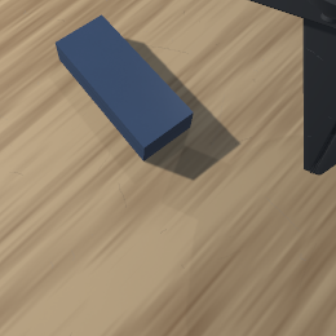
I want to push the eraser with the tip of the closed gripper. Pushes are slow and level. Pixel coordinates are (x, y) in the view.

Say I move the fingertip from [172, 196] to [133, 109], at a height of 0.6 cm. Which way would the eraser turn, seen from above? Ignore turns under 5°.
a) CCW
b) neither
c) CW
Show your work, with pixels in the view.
In the view, it goes mostly up.
The center of mass is at [121, 84].
The push's line passes through the center of mass.
Pushing up, through the center of mass, slides it with almost no turn.
Answer: b
